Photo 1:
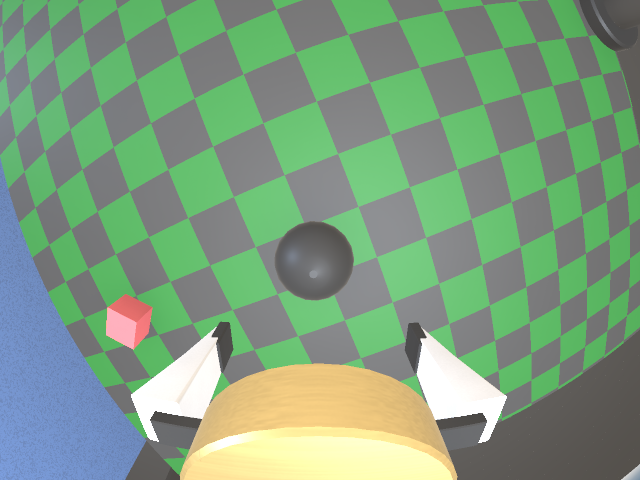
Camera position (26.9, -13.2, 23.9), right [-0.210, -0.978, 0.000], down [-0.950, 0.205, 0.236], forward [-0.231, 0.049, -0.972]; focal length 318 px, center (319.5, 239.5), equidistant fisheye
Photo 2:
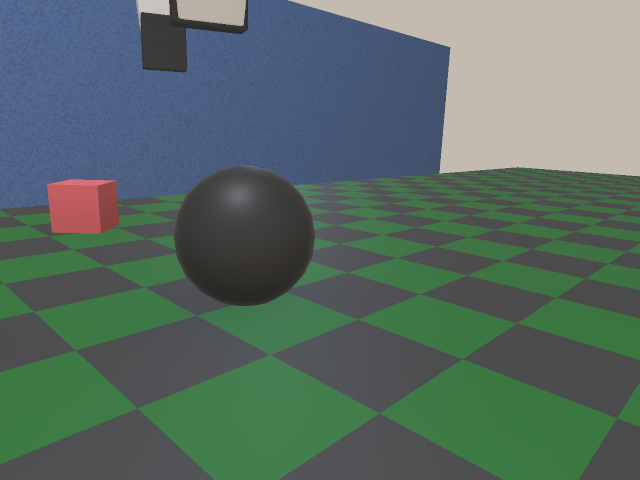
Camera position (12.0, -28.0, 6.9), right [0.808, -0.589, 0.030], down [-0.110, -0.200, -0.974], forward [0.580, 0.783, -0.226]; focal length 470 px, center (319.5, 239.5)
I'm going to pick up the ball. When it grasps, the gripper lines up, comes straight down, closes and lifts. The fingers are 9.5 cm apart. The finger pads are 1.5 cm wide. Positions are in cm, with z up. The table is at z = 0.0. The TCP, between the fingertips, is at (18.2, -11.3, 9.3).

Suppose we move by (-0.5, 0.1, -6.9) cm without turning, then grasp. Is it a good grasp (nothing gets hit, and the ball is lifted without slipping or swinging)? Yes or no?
No
